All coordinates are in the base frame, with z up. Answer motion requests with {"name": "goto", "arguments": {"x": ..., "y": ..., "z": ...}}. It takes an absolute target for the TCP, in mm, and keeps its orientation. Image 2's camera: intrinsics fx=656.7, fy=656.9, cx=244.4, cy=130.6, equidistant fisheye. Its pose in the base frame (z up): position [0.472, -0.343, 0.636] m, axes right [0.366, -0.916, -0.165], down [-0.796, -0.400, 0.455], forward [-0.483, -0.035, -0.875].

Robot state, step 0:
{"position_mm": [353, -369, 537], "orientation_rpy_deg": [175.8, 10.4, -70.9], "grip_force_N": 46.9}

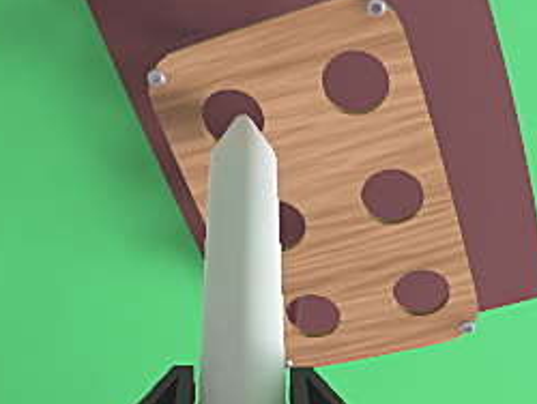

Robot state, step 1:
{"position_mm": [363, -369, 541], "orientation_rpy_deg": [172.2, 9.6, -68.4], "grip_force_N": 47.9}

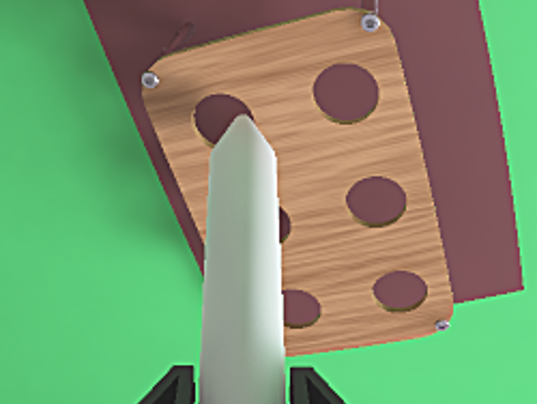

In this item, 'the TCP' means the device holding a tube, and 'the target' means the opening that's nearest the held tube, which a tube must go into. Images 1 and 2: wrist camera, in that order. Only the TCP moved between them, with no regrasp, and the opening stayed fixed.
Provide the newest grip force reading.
47.9 N

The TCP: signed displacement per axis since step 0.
[10, 0, 4]
